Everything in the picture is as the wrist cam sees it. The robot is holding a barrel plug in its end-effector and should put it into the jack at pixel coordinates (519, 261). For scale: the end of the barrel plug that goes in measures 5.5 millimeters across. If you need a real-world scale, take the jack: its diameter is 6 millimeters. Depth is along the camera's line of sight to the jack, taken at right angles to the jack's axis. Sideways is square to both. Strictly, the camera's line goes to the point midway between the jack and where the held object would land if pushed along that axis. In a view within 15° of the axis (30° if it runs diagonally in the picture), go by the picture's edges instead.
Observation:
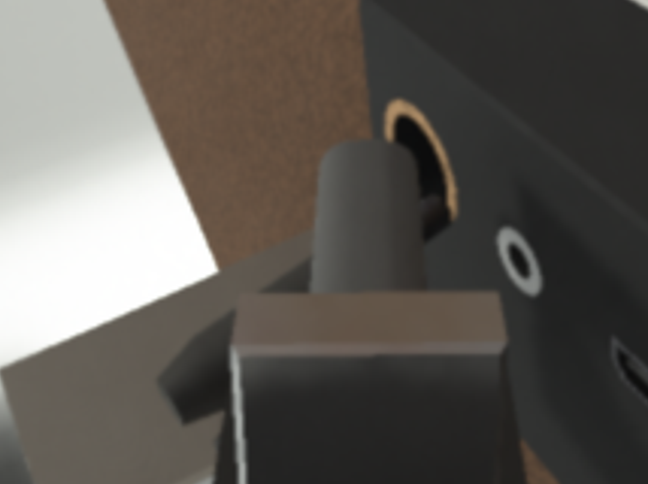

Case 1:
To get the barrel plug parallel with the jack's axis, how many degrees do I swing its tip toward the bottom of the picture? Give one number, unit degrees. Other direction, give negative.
9
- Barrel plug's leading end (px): (444, 207)
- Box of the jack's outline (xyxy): [507, 242, 531, 279]
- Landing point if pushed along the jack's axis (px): (484, 188)
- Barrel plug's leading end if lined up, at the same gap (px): (478, 281)
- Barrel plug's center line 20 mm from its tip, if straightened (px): (330, 260)
